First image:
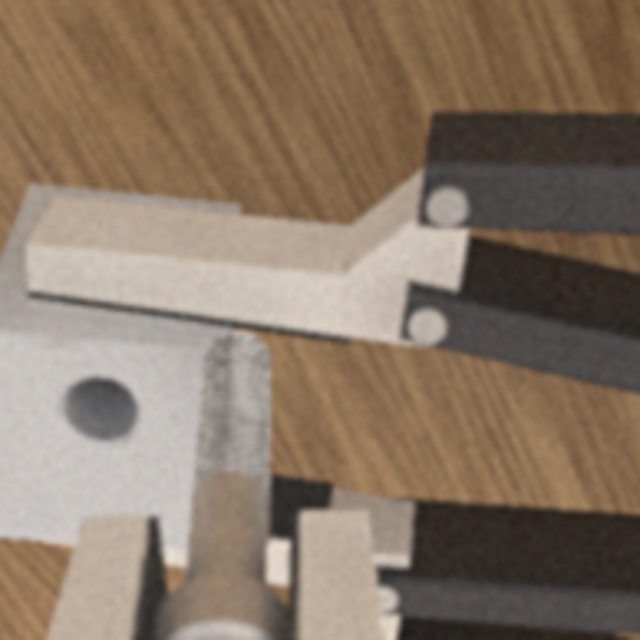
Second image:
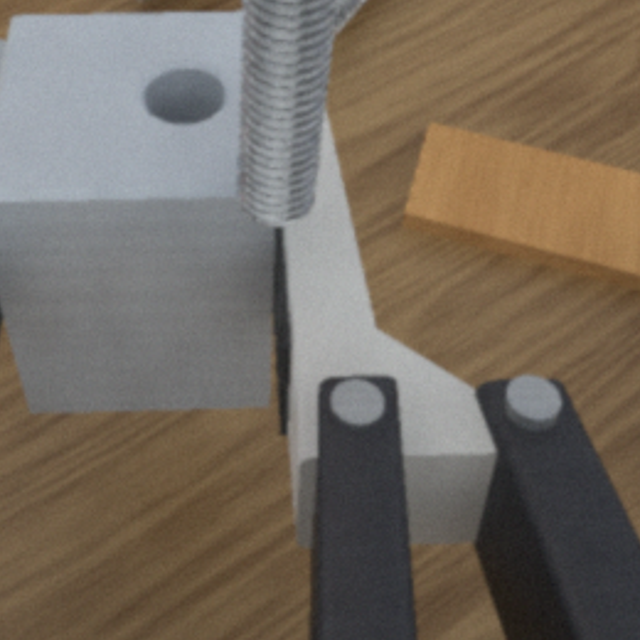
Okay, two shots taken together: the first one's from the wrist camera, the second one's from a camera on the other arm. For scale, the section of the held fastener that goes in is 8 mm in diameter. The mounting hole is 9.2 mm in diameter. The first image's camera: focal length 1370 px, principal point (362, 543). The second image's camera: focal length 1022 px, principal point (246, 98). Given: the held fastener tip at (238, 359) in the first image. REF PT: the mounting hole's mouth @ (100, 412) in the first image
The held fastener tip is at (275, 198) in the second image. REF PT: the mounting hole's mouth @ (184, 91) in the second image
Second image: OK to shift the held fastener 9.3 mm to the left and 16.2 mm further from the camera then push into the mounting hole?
Yes. It's already straight, so go ahead.
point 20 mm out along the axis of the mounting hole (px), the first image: (78, 511)
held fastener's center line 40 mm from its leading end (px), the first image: (227, 565)
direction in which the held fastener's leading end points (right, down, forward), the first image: [-0.05, -0.60, 0.80]
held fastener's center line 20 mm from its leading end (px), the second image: (286, 46)
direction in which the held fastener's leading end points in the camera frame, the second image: [-0.03, 0.72, 0.70]
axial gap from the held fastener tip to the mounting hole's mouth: 0.3 mm
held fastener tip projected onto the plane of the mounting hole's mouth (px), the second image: (275, 199)
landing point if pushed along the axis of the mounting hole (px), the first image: (238, 358)
